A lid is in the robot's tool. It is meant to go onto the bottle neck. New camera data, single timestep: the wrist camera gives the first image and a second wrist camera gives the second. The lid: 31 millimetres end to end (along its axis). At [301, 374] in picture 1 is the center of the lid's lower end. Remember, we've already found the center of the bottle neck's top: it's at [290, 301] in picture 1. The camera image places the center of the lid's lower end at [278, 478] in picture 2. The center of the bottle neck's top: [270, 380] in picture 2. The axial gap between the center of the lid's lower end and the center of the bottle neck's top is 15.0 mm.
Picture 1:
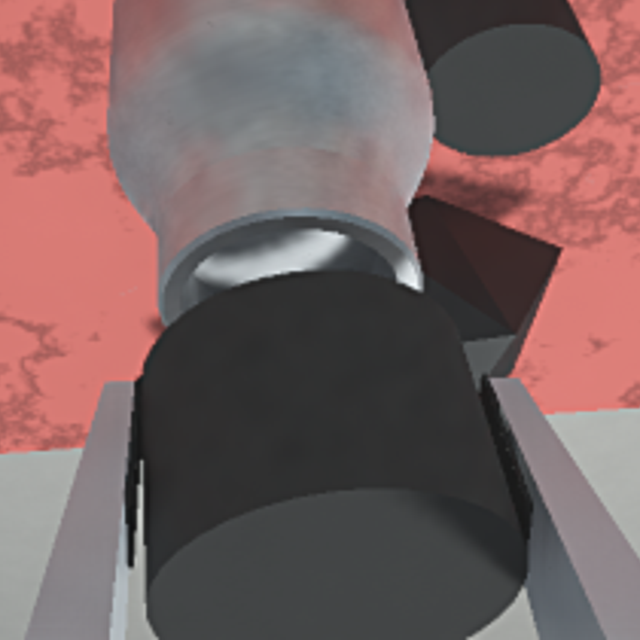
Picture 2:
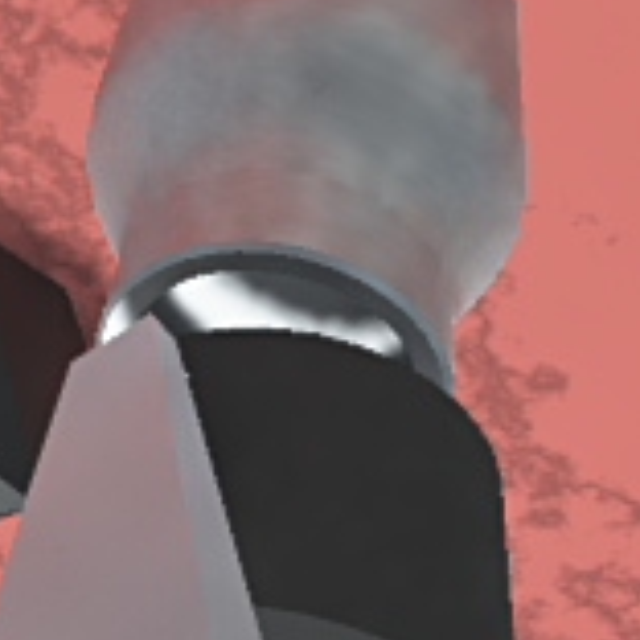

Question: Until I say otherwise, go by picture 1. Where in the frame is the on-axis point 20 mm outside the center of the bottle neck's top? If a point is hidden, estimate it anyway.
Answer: [304, 418]
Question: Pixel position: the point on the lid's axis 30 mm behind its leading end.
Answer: [337, 589]
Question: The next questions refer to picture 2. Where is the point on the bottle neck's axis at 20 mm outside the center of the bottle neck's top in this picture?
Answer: [249, 525]
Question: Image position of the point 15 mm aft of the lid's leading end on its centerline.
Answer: [268, 605]
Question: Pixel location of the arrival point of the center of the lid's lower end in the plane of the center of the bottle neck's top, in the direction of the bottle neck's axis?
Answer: [292, 373]
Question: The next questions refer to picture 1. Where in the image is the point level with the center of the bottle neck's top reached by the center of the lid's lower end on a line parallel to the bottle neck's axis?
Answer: [291, 289]
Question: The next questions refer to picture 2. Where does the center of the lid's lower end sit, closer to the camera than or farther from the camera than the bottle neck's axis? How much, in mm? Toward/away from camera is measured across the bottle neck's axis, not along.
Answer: Closer, 2.0 mm
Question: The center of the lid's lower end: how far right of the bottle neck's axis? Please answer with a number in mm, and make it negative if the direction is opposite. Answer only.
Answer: 2.5
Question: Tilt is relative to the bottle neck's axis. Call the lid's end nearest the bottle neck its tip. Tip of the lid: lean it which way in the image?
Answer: Right
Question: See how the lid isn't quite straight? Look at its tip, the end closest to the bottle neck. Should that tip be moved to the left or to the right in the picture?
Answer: Right
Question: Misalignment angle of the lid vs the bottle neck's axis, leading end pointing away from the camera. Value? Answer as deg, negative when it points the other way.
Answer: -0.9
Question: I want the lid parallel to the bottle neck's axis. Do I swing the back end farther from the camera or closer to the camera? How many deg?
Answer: Closer, 0.9°
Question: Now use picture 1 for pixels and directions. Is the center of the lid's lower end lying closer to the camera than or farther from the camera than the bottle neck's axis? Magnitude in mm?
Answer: Closer, 3.2 mm
